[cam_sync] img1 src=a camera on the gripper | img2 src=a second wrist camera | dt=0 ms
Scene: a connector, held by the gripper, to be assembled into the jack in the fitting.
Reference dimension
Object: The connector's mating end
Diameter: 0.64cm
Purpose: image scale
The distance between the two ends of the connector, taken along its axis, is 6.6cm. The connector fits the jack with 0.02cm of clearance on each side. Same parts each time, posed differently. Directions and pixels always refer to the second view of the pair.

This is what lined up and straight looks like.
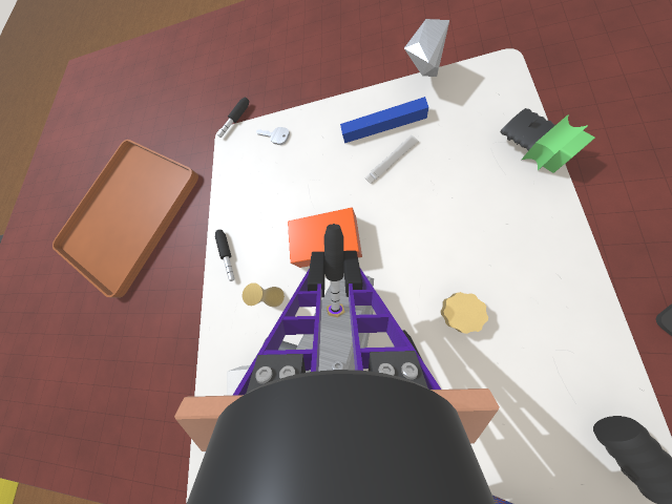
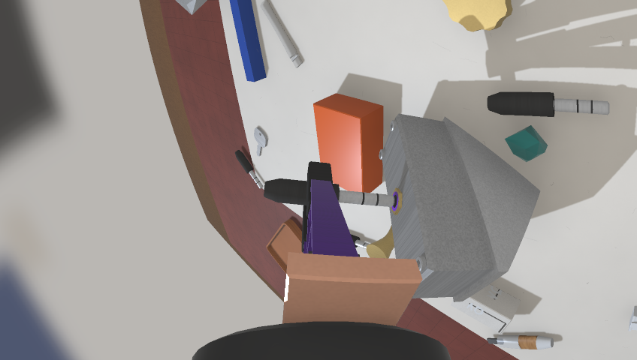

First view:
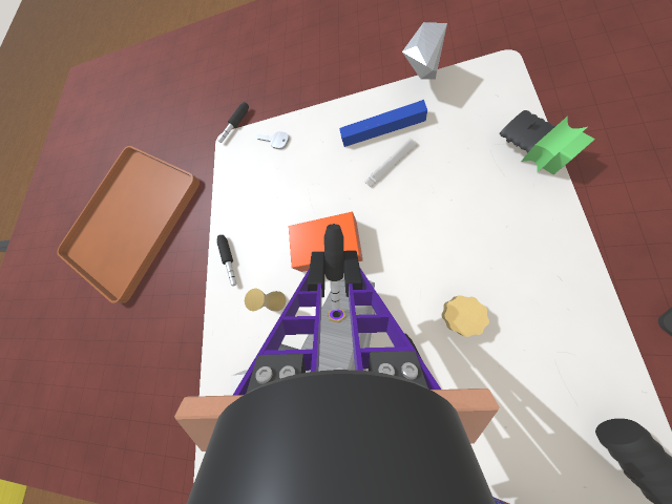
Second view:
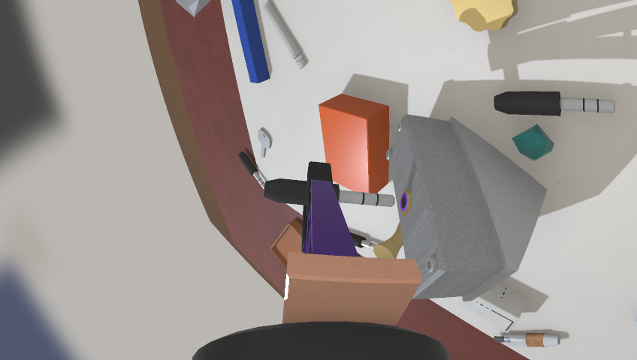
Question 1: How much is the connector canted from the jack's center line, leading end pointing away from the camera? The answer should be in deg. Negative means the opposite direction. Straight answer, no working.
0

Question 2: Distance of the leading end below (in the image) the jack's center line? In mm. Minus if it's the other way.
0

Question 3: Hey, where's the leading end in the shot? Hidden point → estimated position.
(393, 201)

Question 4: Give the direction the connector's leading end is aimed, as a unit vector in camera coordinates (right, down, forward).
[0.99, 0.10, 0.08]

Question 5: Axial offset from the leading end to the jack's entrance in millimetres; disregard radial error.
5 mm

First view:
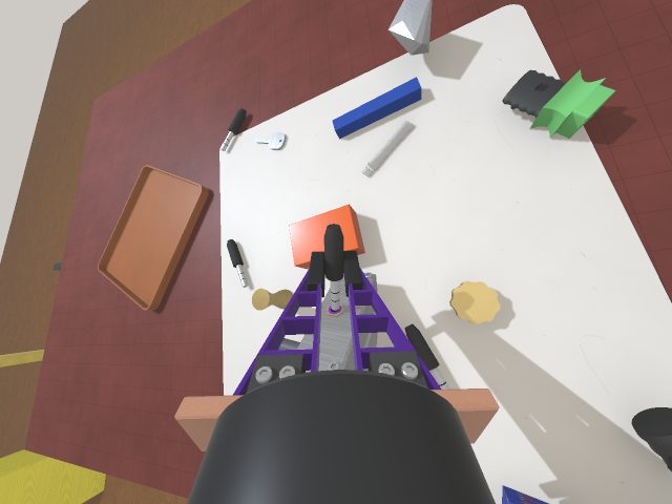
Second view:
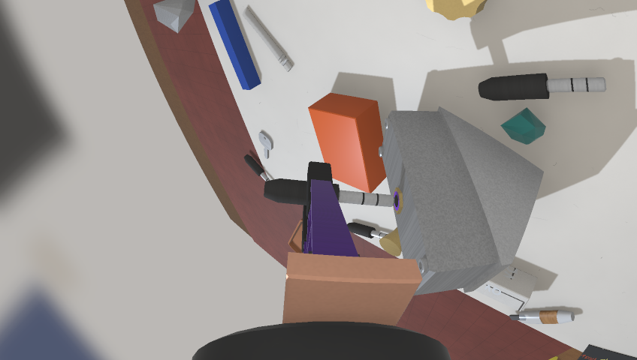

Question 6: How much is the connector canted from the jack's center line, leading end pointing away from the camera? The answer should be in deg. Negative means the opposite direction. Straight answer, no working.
4

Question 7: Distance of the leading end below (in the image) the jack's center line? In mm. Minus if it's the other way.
0

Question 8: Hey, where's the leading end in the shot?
(393, 201)

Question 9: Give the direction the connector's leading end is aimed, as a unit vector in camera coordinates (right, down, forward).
[0.99, 0.10, 0.08]

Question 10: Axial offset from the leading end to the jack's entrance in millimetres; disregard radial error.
2 mm

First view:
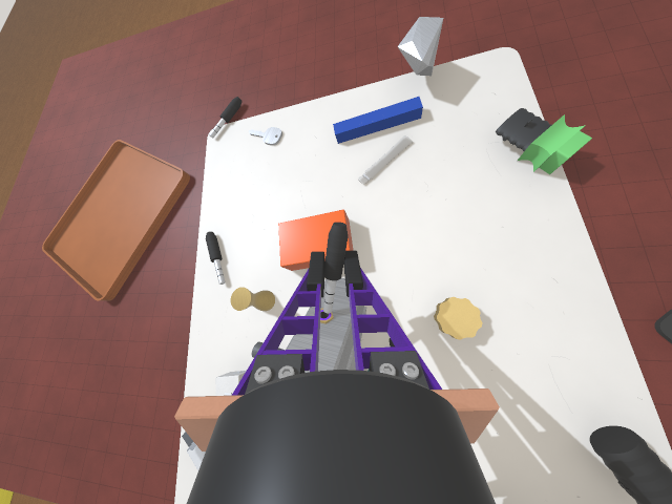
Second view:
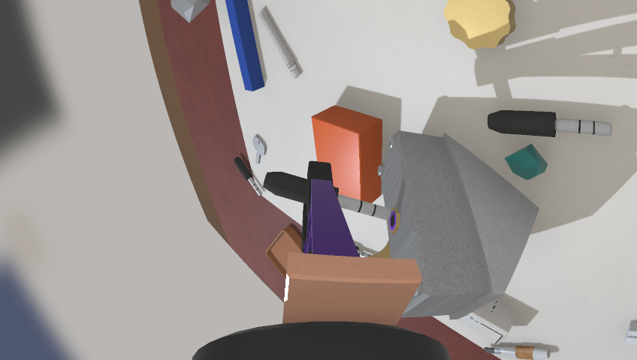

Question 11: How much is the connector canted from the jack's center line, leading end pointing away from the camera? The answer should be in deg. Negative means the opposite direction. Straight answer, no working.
0

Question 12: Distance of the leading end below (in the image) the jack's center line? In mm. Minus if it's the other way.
-3

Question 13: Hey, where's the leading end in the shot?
(389, 214)

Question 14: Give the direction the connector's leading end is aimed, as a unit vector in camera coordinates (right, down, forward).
[0.96, 0.28, 0.06]

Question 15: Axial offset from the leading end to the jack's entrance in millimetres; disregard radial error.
2 mm

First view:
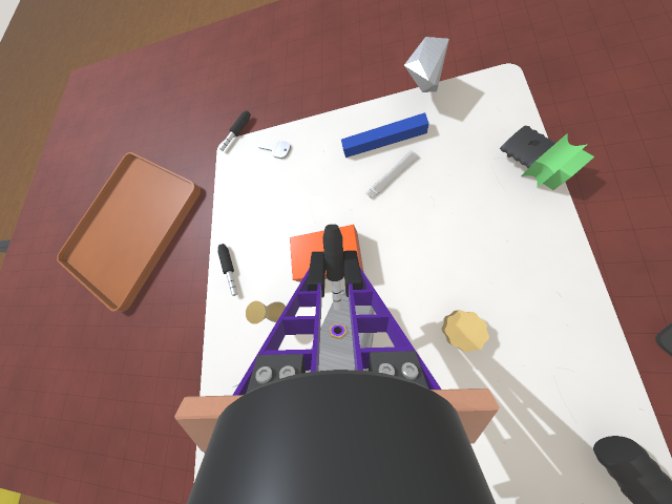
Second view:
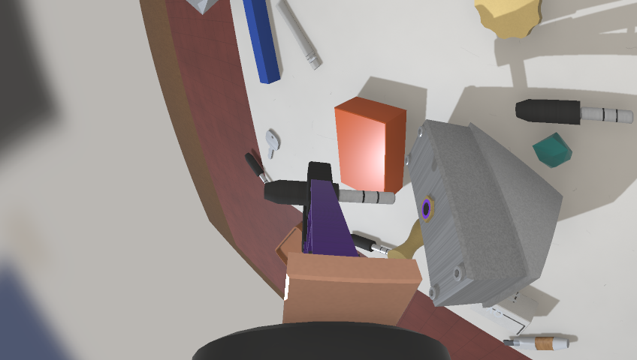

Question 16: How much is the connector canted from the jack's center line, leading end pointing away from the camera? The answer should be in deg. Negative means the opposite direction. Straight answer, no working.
-1

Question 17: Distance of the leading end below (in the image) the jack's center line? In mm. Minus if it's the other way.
-4

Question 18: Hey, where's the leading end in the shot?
(394, 198)

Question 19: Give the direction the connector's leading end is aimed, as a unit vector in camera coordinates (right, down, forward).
[1.00, 0.06, 0.07]

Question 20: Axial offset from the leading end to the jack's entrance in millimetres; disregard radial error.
16 mm

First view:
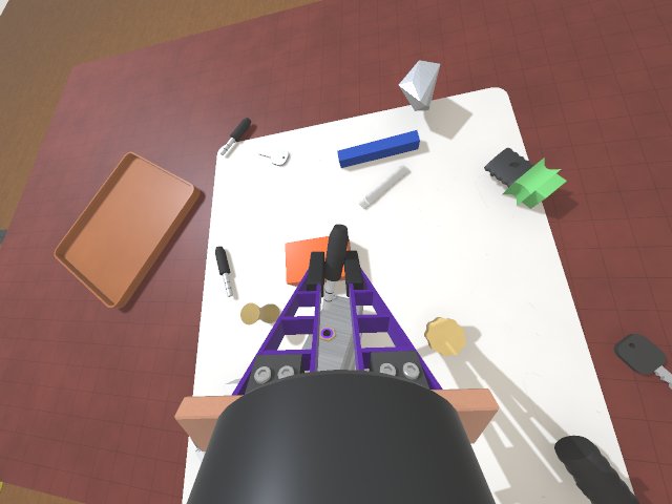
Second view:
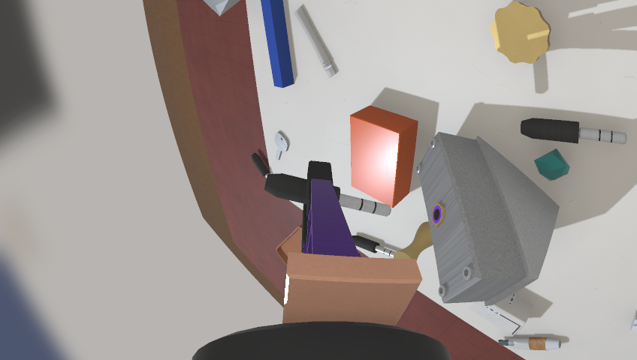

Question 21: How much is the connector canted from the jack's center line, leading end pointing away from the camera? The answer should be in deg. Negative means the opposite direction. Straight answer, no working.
4

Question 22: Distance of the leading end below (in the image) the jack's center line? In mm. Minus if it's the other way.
1

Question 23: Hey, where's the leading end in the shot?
(389, 211)

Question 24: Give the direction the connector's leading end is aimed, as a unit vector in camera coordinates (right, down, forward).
[0.96, 0.24, 0.16]

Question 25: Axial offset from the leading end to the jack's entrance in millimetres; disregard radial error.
30 mm
